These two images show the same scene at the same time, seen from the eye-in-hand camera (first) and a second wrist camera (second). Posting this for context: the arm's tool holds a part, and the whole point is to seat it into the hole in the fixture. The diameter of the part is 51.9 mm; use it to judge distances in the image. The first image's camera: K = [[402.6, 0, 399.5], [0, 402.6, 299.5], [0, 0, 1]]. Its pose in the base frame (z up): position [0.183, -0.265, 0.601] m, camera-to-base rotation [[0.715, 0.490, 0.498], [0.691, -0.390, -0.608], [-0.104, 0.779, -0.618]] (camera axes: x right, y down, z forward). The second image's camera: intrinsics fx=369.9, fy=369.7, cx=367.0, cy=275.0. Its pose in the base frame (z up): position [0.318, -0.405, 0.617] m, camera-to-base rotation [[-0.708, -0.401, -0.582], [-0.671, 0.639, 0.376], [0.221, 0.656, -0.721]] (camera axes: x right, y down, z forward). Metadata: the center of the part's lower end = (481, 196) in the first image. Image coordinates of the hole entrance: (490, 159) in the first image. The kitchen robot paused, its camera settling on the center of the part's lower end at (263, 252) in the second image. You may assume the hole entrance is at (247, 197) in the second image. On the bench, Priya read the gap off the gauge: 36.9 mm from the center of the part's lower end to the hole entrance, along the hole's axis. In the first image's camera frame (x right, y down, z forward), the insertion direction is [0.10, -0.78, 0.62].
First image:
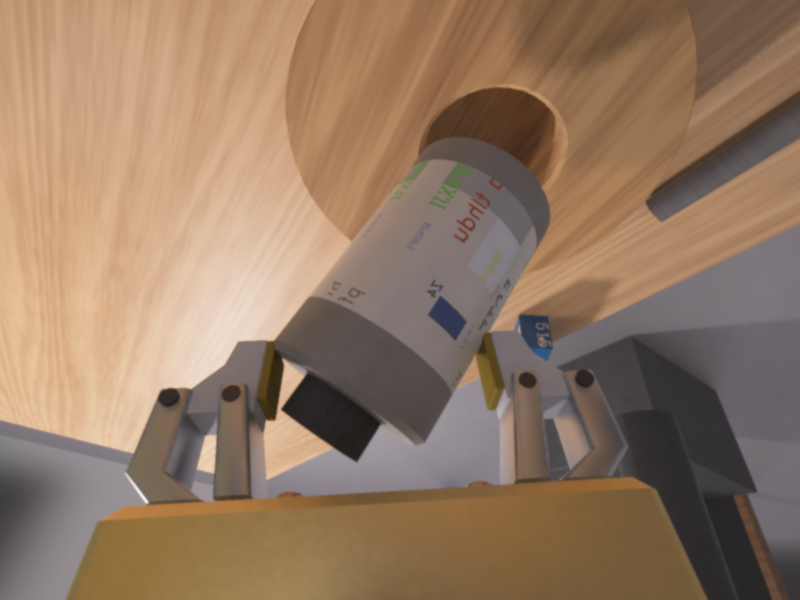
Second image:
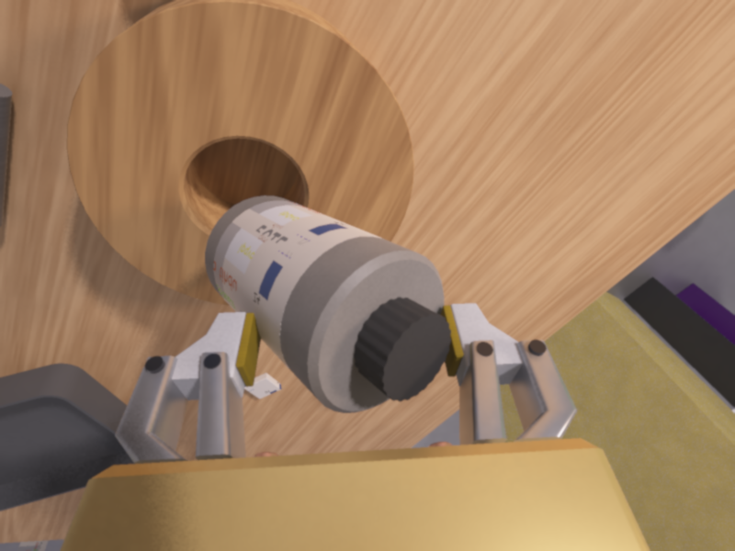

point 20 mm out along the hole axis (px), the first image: (492, 187)
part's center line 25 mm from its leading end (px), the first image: (446, 247)
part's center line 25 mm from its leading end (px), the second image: (290, 270)
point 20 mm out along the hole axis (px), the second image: (246, 218)
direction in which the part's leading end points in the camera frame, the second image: [-0.63, -0.34, 0.70]
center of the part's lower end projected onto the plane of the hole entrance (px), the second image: (262, 209)
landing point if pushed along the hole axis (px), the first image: (479, 140)

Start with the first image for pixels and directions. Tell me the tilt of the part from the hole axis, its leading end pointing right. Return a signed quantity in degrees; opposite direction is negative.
29.0

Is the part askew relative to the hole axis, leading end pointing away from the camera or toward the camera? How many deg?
8.2 deg toward

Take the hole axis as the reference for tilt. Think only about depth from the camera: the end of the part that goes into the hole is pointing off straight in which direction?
Toward the camera

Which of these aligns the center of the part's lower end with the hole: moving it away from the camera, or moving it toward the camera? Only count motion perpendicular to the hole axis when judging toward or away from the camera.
away

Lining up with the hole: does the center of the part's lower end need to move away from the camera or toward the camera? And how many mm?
9.2 mm away

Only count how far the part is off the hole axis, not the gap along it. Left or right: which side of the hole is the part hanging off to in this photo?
left

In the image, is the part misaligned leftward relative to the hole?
Yes

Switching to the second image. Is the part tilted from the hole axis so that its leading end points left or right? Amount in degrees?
23.2 deg left

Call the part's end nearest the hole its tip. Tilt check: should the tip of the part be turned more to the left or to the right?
right
